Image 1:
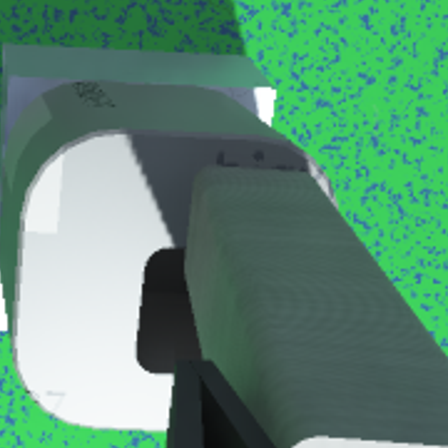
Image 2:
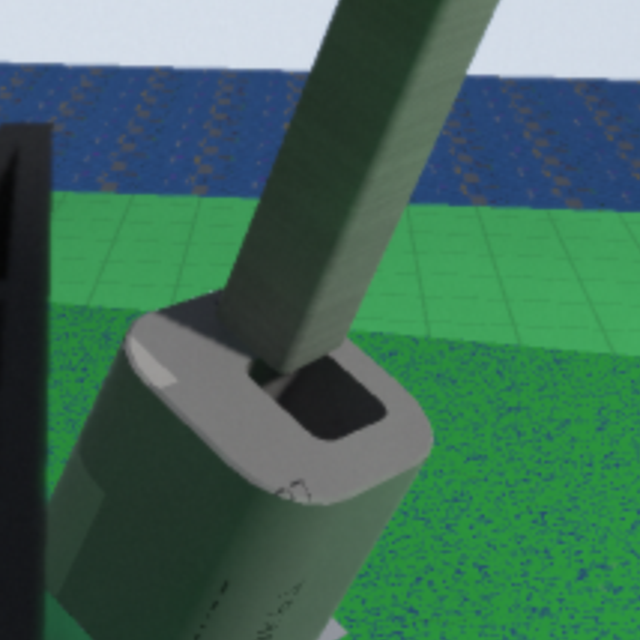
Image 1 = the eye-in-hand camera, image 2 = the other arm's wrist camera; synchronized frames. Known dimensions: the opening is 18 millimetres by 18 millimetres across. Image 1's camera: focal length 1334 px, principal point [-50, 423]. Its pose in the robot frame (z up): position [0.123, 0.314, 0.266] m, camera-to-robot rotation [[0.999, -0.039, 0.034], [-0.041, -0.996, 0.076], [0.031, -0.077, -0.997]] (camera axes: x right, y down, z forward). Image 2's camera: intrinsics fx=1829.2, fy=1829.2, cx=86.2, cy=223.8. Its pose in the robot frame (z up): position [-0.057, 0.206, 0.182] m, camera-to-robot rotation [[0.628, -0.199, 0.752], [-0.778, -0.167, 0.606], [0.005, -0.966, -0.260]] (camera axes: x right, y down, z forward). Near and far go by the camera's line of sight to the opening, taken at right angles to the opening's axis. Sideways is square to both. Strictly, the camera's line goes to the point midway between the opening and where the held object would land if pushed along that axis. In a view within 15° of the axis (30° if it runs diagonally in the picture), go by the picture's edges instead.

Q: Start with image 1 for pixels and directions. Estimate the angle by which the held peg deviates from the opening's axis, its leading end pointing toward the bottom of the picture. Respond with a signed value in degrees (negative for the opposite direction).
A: +1

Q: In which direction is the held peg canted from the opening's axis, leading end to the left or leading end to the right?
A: Right

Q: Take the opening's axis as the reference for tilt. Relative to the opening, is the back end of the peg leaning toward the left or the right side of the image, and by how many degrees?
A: Toward the left side, 7 degrees

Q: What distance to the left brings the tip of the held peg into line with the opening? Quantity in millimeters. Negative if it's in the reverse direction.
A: +4.7

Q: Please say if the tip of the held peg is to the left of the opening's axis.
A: No

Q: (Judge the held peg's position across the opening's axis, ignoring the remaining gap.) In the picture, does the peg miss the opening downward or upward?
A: It misses upward in the picture.

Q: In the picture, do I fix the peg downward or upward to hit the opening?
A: Fix it downward in the picture.
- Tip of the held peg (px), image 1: [249, 228]
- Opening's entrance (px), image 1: [205, 313]
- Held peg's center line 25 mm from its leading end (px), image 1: [271, 278]
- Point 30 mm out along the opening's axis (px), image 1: [254, 392]
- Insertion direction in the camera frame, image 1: [-0.01, -0.38, 0.93]
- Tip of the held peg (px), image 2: [279, 327]
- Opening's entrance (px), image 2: [316, 390]
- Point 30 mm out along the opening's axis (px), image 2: [401, 233]
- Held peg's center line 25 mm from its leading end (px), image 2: [332, 202]
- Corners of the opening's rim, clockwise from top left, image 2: [237, 366], [310, 338], [395, 413], [323, 446]
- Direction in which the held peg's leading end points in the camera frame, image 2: [-0.24, 0.76, 0.61]
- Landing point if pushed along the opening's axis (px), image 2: [276, 332]
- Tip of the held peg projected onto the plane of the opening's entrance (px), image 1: [247, 226]
